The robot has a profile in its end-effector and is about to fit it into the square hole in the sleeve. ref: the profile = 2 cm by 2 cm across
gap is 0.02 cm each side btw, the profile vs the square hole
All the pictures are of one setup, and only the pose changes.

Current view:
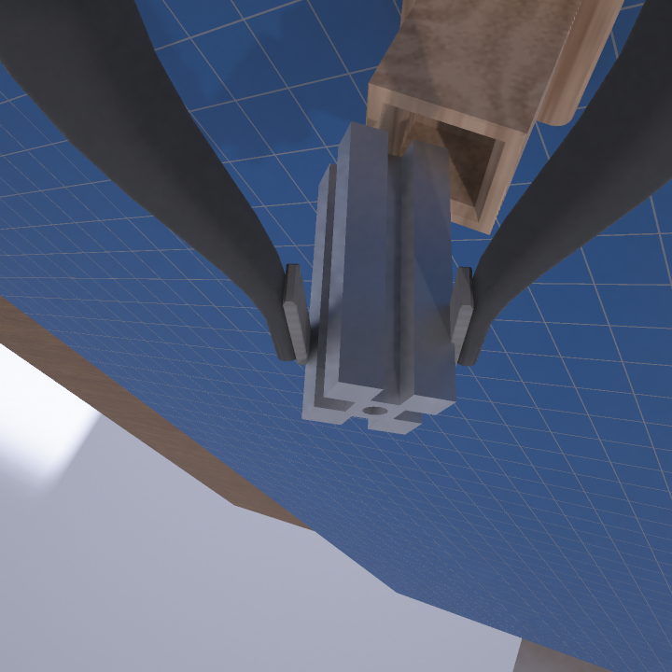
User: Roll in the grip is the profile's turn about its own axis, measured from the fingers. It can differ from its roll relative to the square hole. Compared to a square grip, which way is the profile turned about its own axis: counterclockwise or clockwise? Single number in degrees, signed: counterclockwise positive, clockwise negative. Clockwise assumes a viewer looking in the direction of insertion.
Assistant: -21
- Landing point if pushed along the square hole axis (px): (388, 152)

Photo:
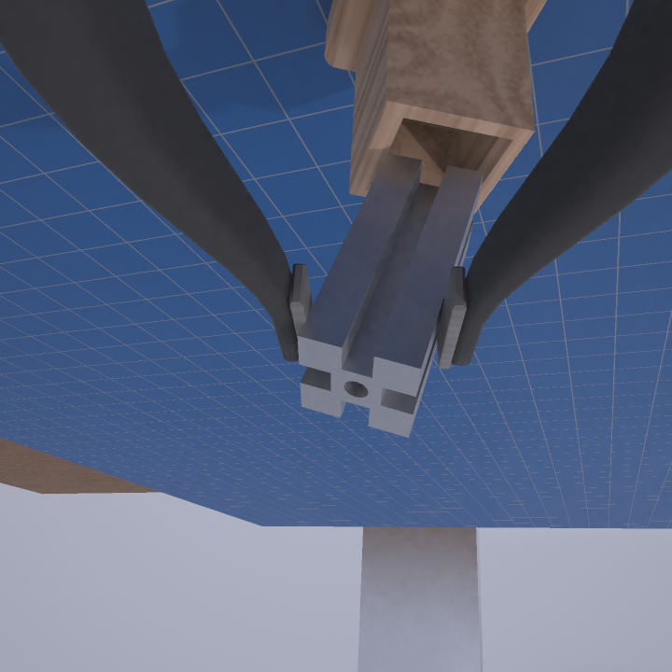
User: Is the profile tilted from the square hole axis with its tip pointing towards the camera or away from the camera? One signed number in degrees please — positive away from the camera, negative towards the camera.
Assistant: 18
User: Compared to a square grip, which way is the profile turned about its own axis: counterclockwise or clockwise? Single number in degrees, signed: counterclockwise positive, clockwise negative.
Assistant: -2
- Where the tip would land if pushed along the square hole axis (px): (429, 175)

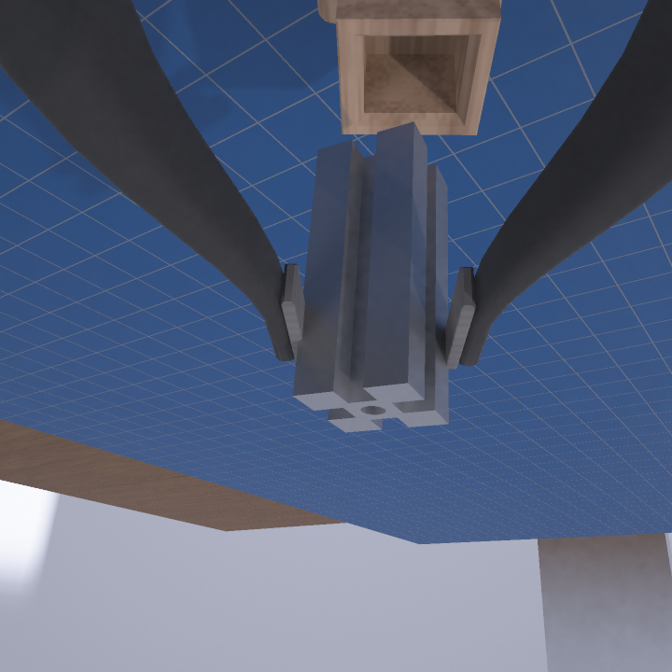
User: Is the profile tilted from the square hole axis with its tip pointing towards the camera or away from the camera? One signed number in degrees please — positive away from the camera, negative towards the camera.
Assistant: 0
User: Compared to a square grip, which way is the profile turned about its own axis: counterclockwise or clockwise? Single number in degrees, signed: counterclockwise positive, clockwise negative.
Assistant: 24
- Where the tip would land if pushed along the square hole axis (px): (386, 102)
